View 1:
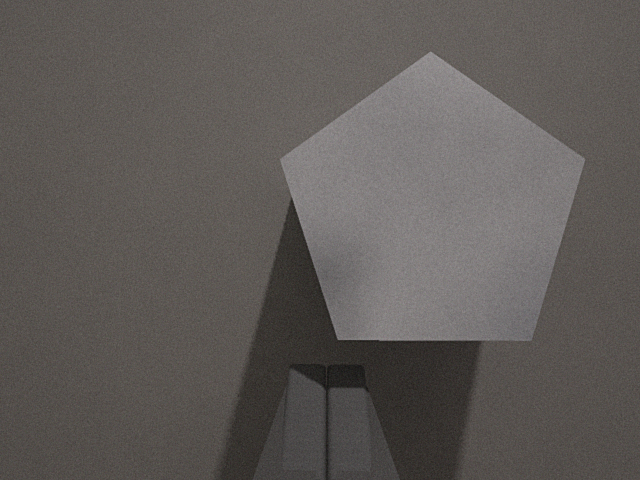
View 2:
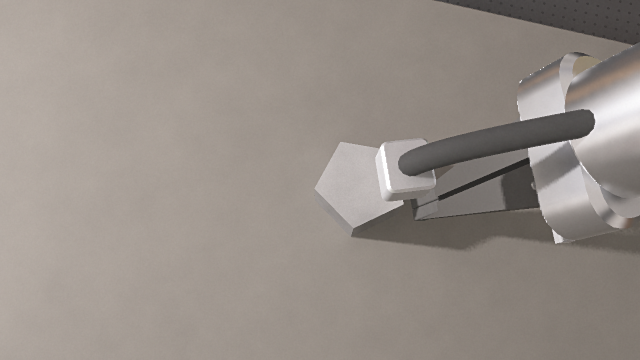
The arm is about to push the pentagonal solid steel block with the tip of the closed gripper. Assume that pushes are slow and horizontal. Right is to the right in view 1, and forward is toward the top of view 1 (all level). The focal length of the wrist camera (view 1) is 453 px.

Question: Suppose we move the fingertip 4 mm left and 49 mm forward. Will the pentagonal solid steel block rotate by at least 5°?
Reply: Yes

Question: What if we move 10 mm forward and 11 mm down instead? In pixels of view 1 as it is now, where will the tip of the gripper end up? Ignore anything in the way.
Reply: [324, 334]

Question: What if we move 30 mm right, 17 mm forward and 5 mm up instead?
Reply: [452, 312]

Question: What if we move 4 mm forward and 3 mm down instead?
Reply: [326, 362]
